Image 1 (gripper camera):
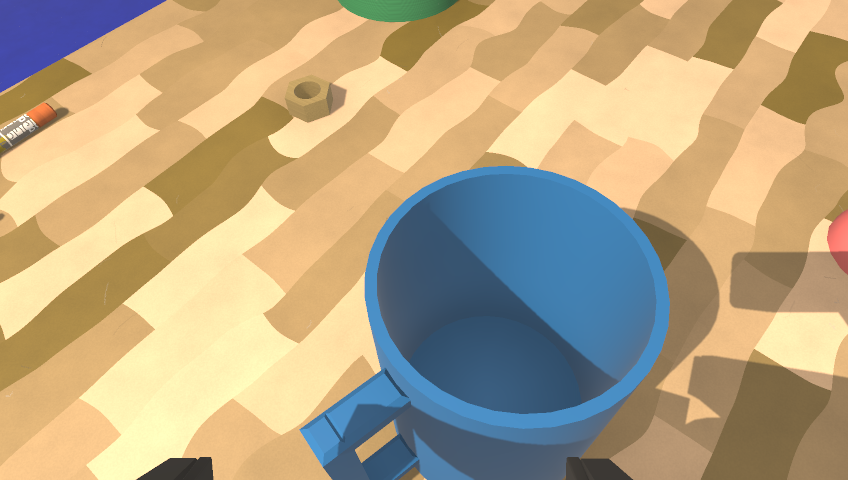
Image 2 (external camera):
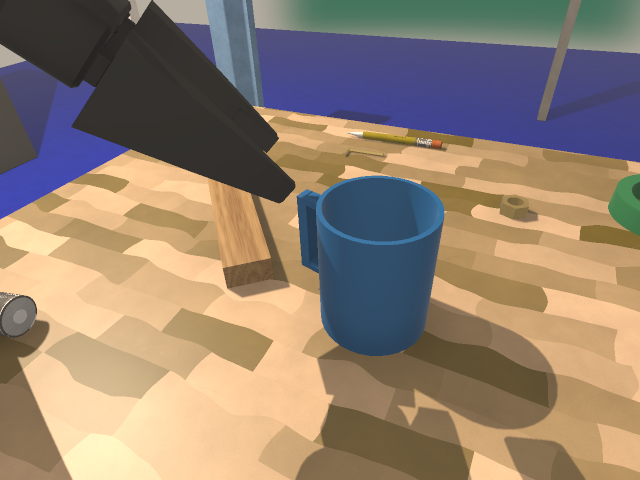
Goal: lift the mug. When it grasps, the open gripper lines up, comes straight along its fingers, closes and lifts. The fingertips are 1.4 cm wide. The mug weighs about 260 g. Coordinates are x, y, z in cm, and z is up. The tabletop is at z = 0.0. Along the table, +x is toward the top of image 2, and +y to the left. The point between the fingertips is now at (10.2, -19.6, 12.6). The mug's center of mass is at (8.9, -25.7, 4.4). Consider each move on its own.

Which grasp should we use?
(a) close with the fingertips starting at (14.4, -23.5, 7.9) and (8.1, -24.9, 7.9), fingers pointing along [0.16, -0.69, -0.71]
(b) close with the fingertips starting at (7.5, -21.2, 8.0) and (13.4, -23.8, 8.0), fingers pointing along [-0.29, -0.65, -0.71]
(b)
